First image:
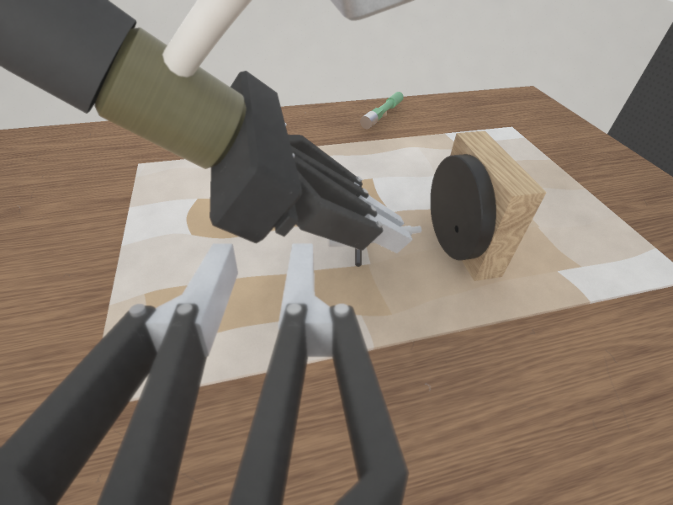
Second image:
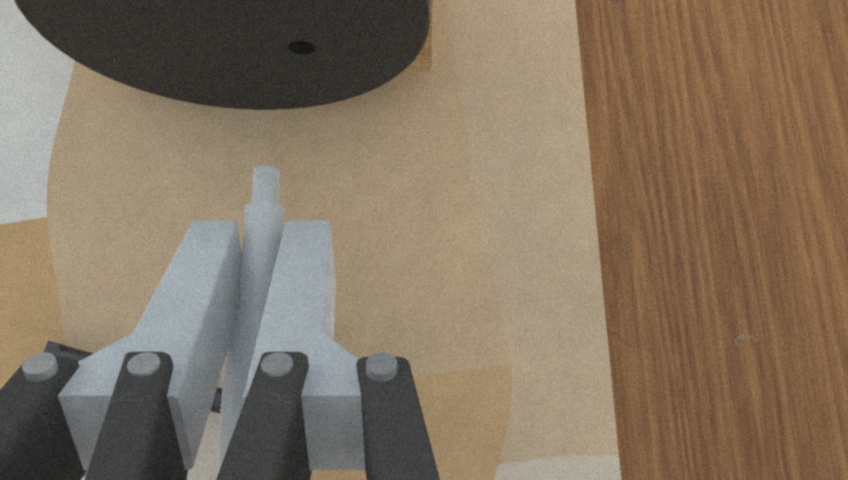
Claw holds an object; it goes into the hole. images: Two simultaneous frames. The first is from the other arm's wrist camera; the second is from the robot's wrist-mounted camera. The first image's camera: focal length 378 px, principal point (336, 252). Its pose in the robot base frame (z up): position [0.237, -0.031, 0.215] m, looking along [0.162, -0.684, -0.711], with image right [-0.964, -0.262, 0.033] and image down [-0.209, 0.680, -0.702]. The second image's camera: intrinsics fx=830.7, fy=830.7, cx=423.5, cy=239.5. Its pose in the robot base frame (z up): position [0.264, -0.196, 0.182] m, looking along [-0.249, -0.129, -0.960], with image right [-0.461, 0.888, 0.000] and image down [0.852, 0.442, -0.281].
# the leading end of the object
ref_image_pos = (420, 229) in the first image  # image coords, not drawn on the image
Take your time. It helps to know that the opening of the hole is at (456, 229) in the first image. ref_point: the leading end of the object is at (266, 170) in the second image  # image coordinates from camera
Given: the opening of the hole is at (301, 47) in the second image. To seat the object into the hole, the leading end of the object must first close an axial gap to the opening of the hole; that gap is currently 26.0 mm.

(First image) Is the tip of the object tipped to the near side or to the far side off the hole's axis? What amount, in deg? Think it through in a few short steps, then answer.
If it were straight, the object would be seen about 67° from end-on
It's seen about 66° from end-on
Its rear end leans 67 - 66 = 1° to the near side, so its tip points to the far side
=> 1 degree to the far side
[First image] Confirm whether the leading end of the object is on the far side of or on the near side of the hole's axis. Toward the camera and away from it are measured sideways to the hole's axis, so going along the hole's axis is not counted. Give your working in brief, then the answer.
The first image: tip at (420, 229), hole at (456, 229)
The second image: tip at (266, 170), hole at (301, 47)
Let g be the gap along the axis, d the offset away from the first image's camera, and s the offset downward in the first image
s ≈ -3.2 mm
In the first image it looks 25.5 mm out along the axis: 0.88 g + 0.47 d = 25.5
In the second image it looks -5.8 mm across the axis (right is positive): -0.59 d + 0.81 s = -5.8
Solving: g = 26.1 mm, d = 5.4 mm
=> Far side
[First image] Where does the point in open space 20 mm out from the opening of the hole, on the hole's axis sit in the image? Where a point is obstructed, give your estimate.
(431, 232)
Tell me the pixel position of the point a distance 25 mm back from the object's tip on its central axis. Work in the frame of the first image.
(388, 233)
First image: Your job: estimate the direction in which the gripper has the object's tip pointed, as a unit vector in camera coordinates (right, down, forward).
[0.97, -0.13, 0.19]
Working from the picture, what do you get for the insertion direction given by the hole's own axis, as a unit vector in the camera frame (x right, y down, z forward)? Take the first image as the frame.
[0.98, -0.13, 0.17]
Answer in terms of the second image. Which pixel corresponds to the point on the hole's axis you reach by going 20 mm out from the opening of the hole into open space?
(297, 138)
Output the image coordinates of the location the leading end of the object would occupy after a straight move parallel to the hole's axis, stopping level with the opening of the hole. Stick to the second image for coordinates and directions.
(273, 51)
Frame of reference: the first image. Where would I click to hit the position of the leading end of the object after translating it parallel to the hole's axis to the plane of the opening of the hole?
(452, 225)
